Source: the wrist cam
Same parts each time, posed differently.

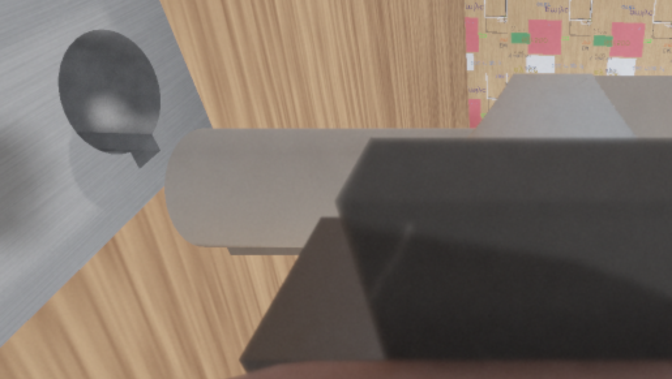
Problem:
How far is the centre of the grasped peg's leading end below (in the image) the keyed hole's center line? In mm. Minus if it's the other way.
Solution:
+20.5
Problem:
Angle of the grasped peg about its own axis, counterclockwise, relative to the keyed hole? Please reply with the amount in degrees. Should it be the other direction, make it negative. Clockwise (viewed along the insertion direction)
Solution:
0
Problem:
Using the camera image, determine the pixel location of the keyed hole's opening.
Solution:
(115, 93)

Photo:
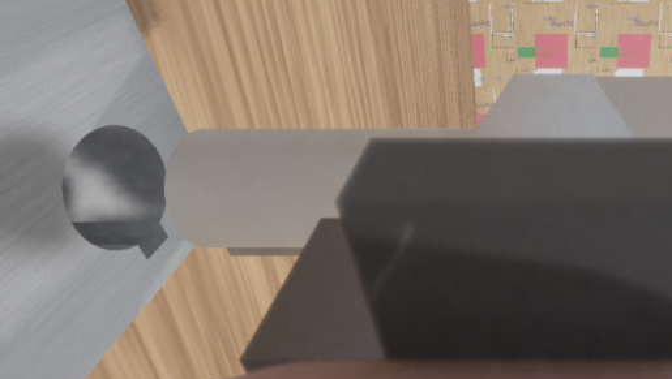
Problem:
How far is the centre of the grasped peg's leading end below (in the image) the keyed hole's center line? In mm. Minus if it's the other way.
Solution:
0.0
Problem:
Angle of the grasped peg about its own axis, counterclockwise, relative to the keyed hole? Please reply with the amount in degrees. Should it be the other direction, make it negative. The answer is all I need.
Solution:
0
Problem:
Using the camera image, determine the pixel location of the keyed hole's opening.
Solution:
(121, 187)

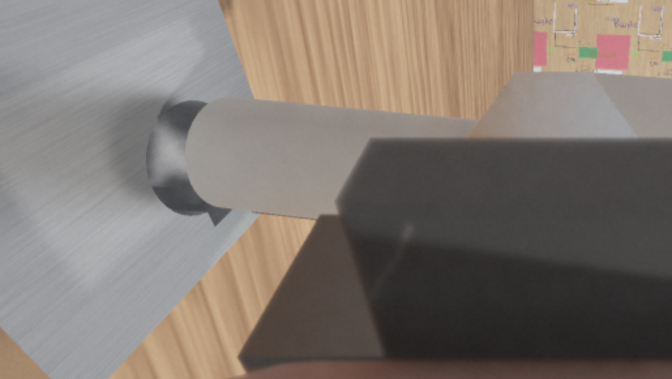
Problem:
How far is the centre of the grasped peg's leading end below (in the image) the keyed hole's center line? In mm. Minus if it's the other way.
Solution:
-2.0
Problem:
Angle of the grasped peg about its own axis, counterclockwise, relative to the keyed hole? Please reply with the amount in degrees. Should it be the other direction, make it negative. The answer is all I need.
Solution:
+8
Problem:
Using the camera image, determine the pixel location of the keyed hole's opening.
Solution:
(197, 158)

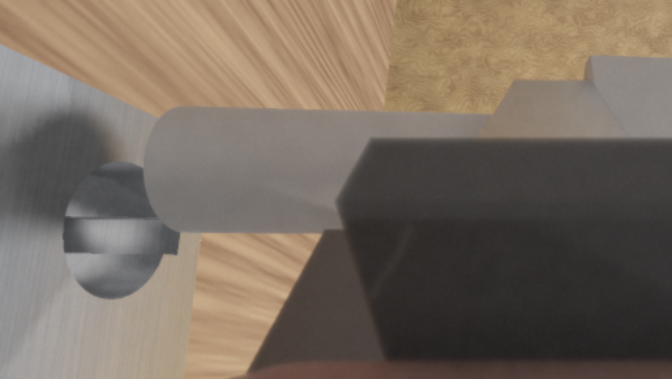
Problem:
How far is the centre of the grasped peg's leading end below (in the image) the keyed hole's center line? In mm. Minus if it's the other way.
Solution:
-12.5
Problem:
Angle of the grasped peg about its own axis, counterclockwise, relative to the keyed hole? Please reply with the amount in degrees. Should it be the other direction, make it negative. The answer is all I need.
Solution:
-27
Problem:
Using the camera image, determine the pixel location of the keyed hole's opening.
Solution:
(122, 229)

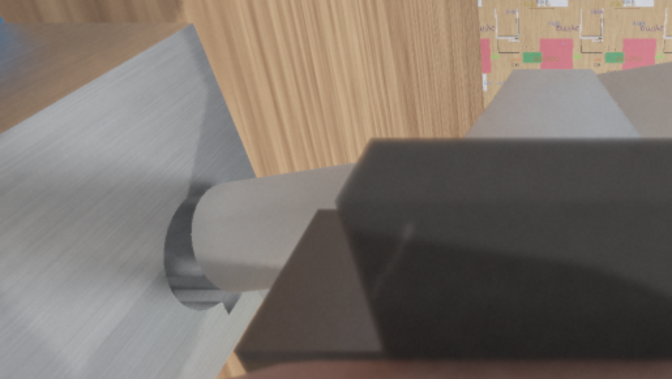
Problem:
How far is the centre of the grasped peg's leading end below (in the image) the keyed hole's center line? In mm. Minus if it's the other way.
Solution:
-2.7
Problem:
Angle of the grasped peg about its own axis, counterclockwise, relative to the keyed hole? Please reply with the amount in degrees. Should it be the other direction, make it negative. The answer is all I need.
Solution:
-4
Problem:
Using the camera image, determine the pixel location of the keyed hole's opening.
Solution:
(208, 248)

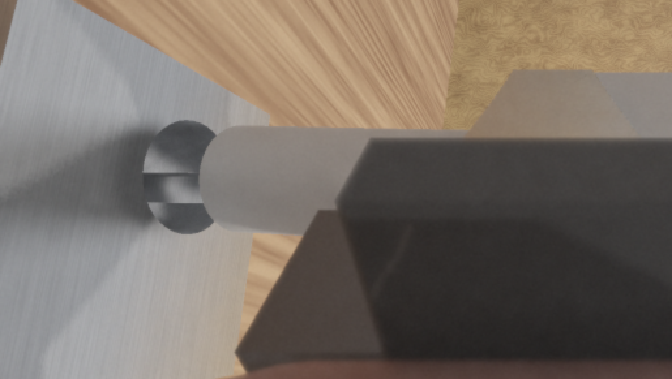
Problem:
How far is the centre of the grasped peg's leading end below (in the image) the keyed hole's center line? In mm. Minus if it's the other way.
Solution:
+0.2
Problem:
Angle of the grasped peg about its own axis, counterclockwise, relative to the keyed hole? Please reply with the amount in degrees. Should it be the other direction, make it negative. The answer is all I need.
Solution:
-29
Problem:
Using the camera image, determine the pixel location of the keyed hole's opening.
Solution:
(191, 177)

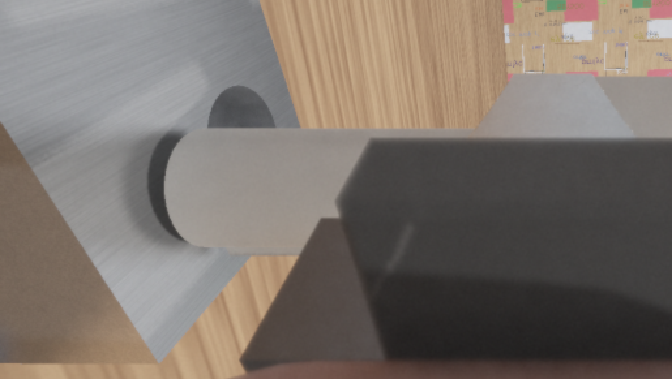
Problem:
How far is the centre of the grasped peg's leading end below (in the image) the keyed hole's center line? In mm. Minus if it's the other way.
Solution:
+11.1
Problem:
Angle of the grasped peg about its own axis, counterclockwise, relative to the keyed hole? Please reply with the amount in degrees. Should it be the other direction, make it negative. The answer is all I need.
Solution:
+5
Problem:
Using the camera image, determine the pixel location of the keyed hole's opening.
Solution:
(246, 140)

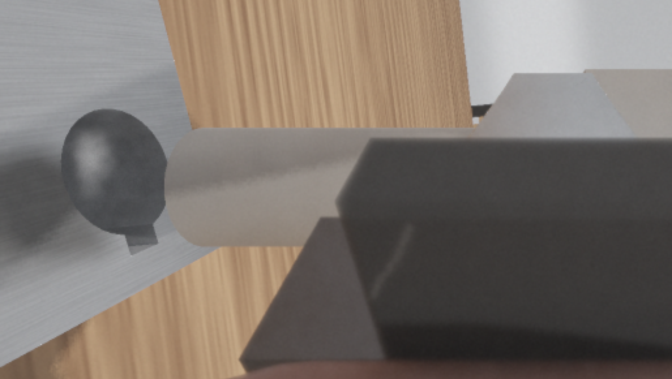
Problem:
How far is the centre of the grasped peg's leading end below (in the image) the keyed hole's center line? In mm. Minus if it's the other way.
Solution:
+5.3
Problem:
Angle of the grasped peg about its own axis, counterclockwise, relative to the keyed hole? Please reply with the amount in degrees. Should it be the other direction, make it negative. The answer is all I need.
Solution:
+35
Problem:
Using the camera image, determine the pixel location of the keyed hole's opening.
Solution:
(122, 172)
